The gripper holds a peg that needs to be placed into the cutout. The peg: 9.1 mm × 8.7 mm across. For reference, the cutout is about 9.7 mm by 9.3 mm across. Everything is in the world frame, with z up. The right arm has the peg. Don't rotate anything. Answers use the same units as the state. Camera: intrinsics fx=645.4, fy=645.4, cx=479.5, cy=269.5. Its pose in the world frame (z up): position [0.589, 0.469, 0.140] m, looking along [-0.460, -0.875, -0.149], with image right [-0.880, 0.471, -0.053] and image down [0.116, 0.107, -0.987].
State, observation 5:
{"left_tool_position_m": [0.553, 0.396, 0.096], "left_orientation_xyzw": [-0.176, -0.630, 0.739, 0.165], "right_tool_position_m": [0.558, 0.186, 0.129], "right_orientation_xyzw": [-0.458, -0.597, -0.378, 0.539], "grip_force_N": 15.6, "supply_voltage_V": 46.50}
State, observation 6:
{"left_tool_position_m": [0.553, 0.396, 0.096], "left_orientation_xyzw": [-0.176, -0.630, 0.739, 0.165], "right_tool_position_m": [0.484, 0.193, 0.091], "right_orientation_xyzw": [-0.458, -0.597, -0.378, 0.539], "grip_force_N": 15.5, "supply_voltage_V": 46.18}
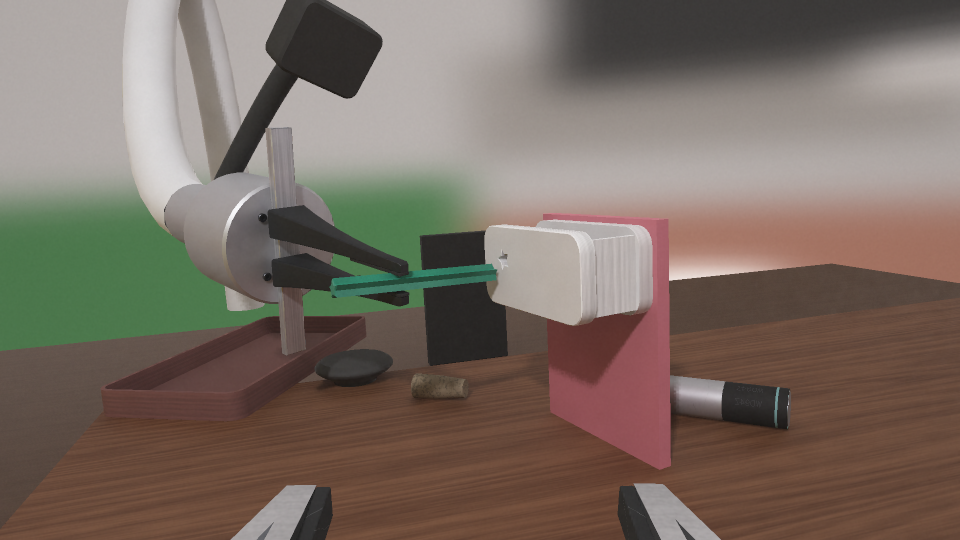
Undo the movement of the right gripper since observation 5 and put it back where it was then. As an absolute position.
[0.558, 0.186, 0.129]
